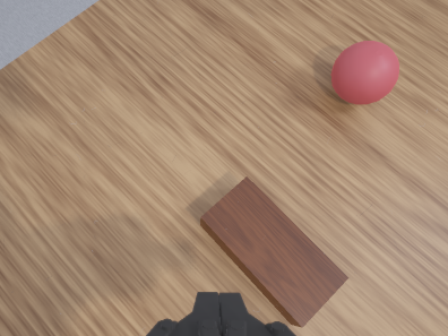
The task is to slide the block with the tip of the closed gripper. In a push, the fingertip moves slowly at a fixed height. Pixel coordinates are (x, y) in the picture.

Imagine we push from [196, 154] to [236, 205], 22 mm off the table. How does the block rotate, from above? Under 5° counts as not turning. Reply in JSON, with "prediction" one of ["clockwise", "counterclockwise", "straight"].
{"prediction": "straight"}
